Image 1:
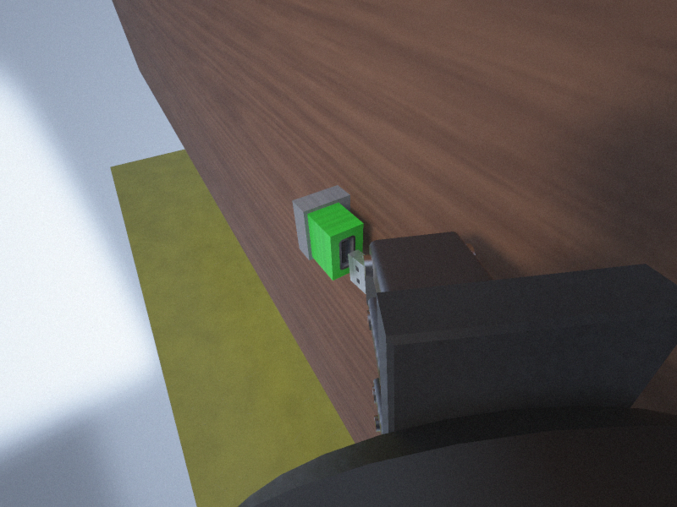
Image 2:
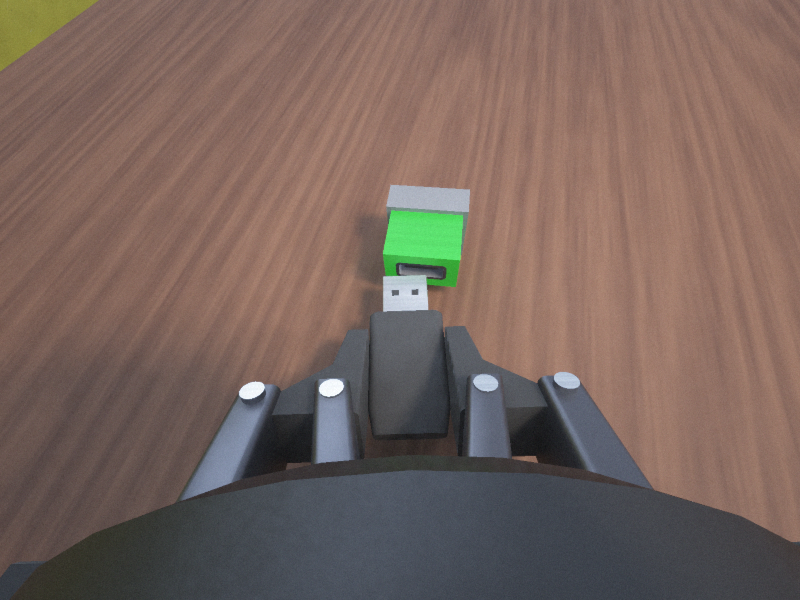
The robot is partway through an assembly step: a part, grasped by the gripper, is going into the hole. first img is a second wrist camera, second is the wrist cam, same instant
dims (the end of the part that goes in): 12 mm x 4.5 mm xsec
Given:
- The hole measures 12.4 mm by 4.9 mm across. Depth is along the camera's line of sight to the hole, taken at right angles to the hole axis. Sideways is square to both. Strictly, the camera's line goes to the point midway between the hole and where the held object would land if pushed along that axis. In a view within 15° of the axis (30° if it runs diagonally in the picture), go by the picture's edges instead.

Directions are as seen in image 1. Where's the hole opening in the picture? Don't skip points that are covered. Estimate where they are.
(347, 253)

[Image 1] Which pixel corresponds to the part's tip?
(354, 265)

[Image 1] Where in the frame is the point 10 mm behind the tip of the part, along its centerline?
(370, 278)

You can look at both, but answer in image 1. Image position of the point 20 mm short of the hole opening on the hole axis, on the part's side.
(382, 288)

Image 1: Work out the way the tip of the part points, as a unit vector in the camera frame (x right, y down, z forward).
[-0.51, -0.43, 0.74]

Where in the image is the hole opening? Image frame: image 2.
(421, 271)

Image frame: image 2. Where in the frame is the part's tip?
(404, 279)

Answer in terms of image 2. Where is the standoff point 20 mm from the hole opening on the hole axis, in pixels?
(412, 335)

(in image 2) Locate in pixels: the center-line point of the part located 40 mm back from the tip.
(409, 425)

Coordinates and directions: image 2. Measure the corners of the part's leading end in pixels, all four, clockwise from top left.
(382, 275), (426, 274), (425, 283), (383, 284)

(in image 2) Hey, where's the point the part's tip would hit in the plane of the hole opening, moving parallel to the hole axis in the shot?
(405, 272)

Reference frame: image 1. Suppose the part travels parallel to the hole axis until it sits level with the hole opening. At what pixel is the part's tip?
(350, 260)

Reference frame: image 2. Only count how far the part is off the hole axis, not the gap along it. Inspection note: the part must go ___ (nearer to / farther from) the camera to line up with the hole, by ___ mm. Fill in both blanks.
Nearer to, 1 mm

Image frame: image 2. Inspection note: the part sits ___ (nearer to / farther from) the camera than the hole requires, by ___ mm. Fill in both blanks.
Farther from, 1 mm

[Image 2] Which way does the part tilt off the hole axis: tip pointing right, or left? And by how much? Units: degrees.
left, 9 degrees

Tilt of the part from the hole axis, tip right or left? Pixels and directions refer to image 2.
left

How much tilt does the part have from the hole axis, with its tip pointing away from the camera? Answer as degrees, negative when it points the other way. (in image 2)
+1
